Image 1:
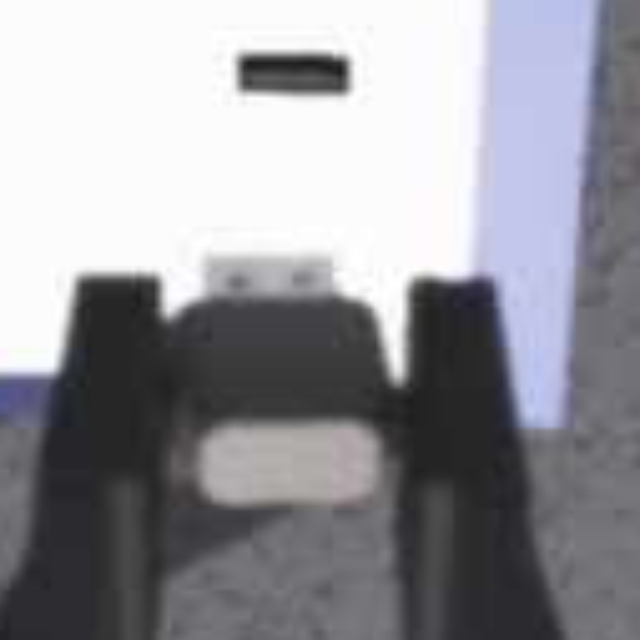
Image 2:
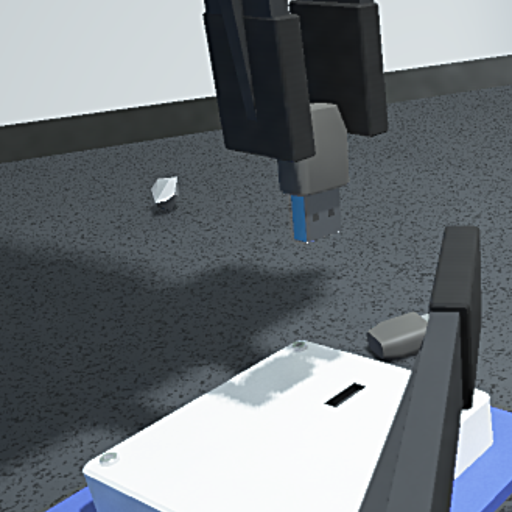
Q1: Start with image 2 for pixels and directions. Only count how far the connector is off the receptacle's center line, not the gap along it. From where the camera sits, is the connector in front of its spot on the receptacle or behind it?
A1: in front

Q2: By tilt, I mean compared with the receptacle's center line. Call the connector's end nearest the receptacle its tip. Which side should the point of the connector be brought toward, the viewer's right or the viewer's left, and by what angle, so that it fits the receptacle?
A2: The viewer's right, 6°

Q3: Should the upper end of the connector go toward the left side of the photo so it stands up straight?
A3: Yes

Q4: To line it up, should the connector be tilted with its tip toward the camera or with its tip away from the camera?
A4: Tilt it 2° with its tip away from the camera.

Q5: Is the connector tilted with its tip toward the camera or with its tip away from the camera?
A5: It's tilted 2° with its tip toward the camera.
